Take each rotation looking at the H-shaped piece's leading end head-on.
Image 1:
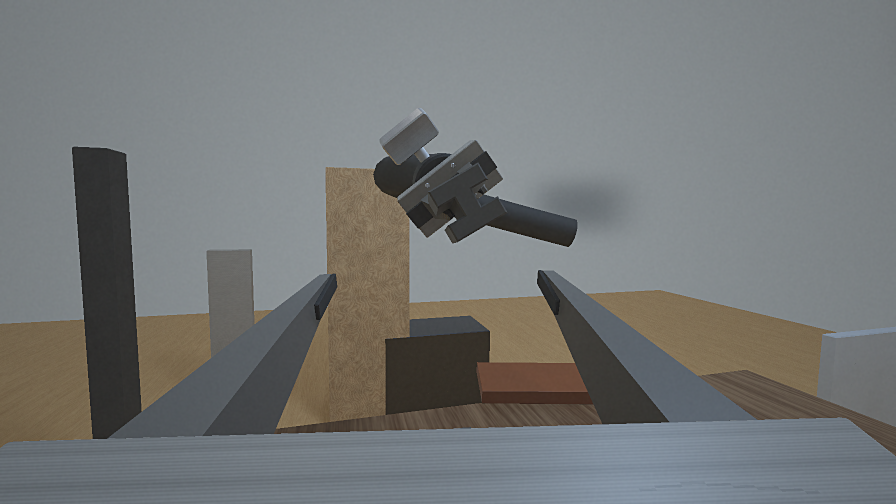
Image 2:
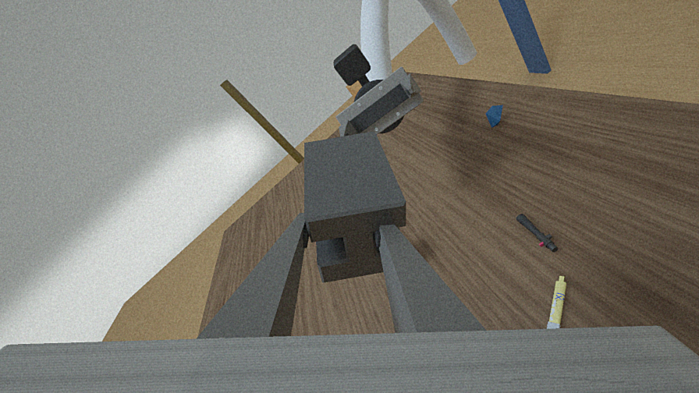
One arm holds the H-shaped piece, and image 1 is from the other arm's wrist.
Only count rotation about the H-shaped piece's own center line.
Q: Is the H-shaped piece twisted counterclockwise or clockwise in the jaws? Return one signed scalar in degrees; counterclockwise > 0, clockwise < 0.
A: -7

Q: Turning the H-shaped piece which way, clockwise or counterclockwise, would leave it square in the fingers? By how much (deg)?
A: 7° counterclockwise

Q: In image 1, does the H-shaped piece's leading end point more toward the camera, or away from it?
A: Toward
